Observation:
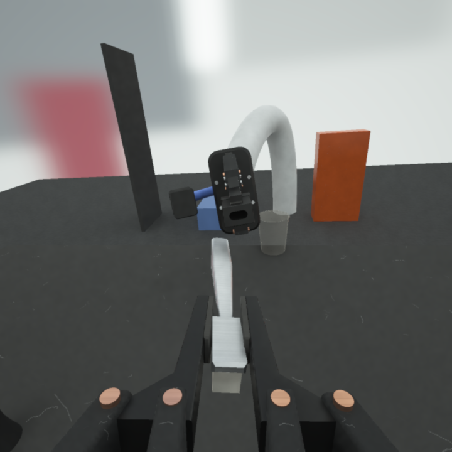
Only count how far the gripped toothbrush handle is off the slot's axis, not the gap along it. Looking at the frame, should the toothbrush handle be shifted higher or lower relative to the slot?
Higher
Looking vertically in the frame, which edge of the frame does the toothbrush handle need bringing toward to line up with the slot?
The top edge
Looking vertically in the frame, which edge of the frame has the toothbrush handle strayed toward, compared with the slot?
The bottom edge
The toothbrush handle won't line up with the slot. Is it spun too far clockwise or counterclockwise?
It's spun 15° too far clockwise.
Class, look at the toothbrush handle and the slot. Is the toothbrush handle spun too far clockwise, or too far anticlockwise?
clockwise
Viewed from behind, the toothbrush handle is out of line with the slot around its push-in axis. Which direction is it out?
Clockwise
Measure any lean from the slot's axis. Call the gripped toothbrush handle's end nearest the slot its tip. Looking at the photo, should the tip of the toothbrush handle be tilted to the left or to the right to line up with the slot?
To the right.
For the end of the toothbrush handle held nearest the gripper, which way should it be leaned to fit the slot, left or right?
left
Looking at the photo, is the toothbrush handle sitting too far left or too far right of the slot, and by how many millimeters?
Too far left, 15.5 mm
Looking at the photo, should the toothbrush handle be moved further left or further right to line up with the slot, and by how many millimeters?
Further right, 15.5 mm
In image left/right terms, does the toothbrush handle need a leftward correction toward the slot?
No
